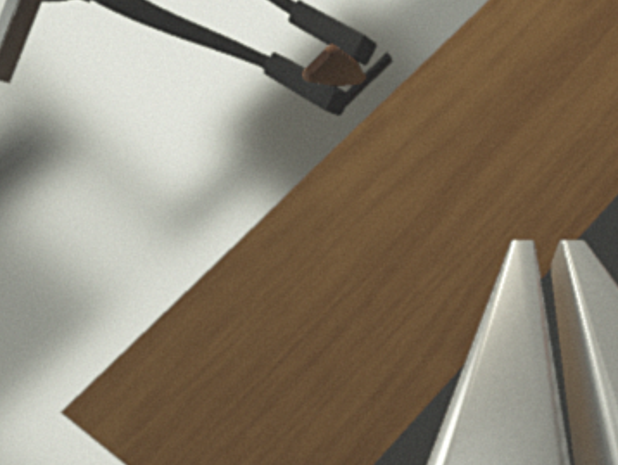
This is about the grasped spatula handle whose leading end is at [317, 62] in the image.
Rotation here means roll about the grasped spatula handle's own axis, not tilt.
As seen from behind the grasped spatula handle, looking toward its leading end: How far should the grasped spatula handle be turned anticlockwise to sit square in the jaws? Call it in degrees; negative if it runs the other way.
-18
